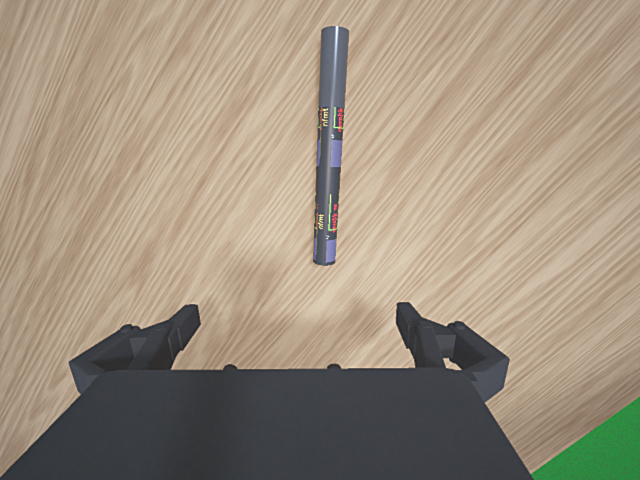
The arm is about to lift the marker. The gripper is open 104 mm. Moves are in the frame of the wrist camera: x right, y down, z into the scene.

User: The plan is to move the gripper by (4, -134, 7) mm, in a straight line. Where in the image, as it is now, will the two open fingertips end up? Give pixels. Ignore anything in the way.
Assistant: (212, 69) and (400, 66)

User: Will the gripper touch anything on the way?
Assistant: No
